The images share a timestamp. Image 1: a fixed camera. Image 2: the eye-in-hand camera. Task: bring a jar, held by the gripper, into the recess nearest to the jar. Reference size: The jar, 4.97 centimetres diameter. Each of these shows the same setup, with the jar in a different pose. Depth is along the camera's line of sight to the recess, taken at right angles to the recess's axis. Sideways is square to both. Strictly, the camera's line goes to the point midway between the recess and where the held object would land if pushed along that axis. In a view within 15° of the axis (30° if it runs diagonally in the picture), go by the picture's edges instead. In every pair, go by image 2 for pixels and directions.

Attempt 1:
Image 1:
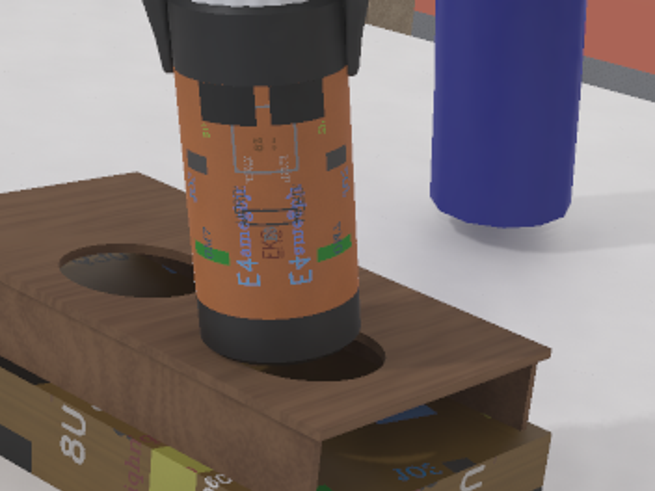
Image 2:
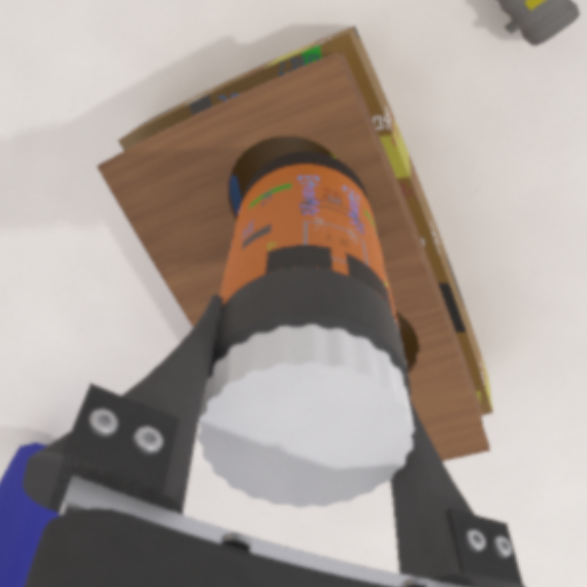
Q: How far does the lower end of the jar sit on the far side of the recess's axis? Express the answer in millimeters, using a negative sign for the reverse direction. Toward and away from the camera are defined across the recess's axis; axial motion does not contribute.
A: 0.5
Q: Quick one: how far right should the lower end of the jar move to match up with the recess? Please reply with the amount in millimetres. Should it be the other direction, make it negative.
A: -7.6
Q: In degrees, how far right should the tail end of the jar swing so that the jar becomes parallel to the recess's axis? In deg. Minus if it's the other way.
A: -9
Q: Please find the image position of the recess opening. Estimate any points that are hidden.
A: (289, 197)

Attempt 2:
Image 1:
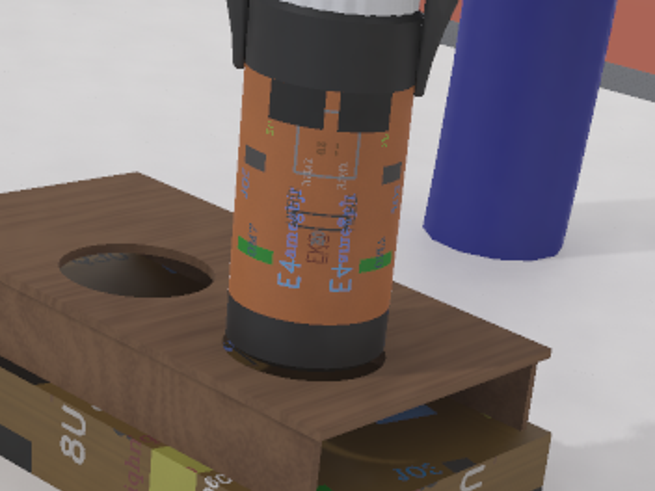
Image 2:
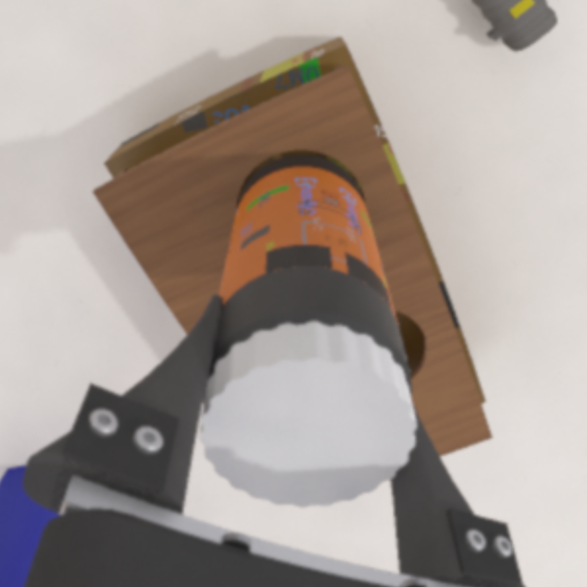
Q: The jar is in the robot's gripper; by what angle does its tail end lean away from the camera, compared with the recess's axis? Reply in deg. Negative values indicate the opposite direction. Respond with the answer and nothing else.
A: 0
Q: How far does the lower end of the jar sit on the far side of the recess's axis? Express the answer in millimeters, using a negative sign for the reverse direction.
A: -0.2
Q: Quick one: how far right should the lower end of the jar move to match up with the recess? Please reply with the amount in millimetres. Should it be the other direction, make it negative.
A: -0.2
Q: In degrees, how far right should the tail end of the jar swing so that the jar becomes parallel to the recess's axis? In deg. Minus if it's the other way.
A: 0
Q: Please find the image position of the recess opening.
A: (300, 211)

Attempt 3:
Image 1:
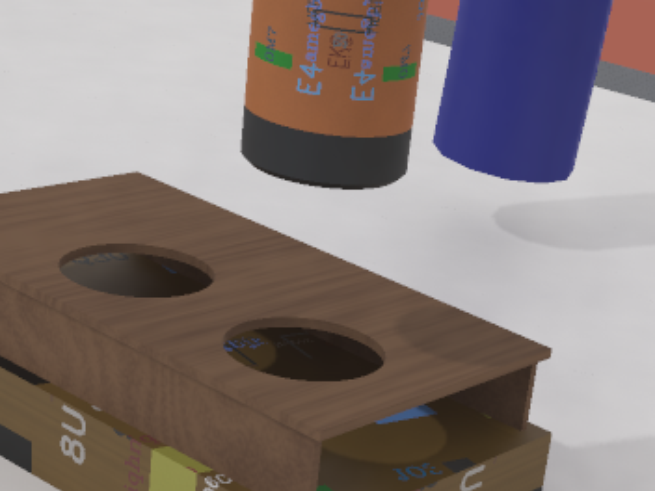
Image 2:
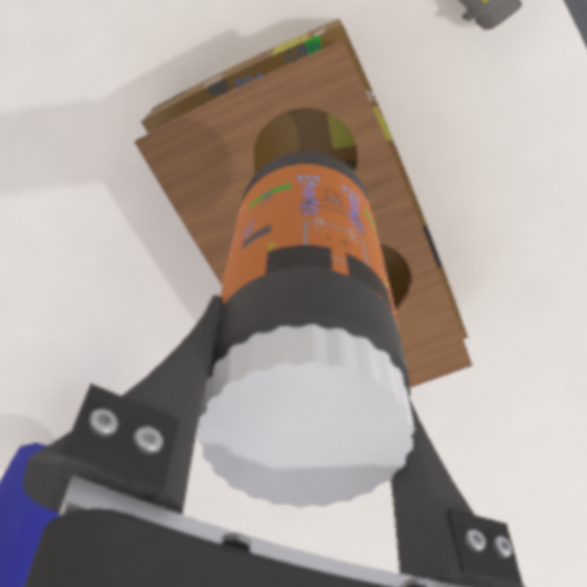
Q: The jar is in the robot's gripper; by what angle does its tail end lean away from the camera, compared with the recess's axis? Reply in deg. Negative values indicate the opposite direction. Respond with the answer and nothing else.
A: 0
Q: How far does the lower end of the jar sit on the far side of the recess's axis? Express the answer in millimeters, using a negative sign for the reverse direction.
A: 0.0
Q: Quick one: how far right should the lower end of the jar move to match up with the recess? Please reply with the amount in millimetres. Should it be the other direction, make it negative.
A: 0.0
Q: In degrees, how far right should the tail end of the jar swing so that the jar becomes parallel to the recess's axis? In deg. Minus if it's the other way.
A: 0
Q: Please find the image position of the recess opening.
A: (305, 158)

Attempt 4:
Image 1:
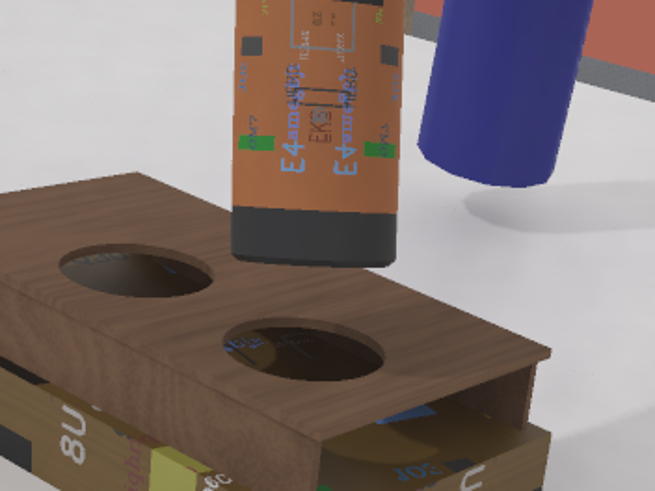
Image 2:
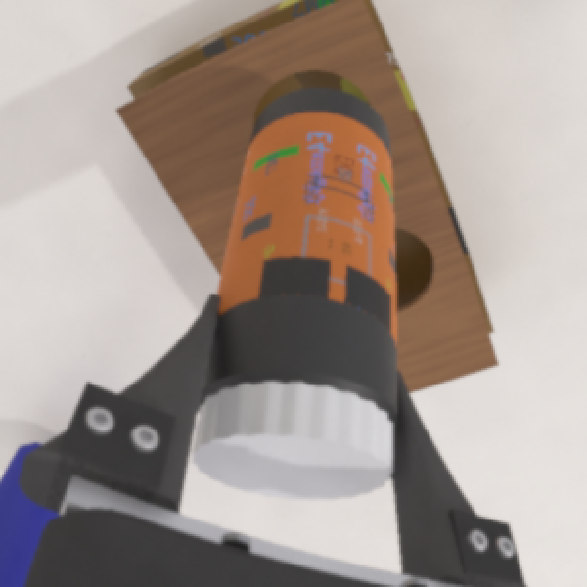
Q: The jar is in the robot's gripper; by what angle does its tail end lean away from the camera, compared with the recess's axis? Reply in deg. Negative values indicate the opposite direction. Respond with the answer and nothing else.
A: 17
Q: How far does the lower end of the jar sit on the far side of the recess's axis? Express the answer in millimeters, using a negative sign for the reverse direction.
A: -6.8
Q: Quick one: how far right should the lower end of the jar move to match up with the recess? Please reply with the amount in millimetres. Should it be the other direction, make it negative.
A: -2.8
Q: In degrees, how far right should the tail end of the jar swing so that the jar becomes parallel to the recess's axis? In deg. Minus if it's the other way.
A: 2
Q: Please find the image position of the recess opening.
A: (314, 129)

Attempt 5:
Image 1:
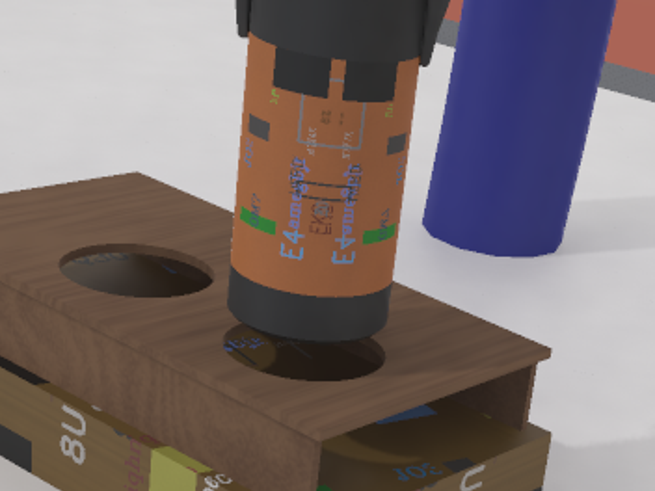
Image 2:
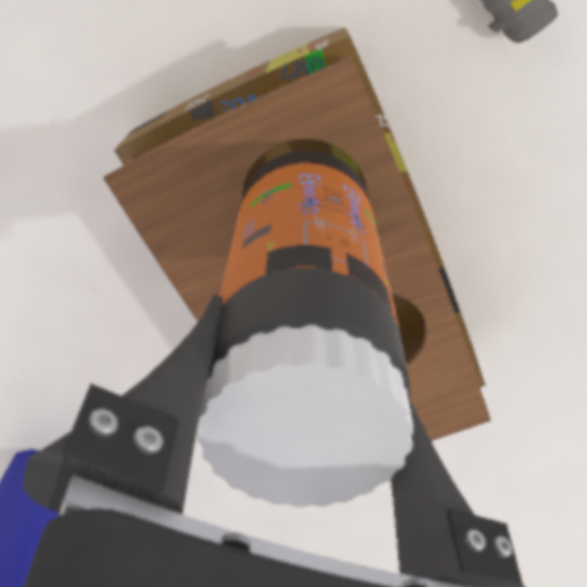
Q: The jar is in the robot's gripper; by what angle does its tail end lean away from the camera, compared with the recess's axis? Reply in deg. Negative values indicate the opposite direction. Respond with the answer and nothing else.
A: 0
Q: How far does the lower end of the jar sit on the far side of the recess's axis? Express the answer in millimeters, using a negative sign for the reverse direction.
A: -0.3
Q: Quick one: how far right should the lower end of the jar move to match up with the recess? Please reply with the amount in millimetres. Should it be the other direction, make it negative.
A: -0.4
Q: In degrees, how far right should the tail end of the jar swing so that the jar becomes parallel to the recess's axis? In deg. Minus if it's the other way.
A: 0
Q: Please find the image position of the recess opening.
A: (305, 198)
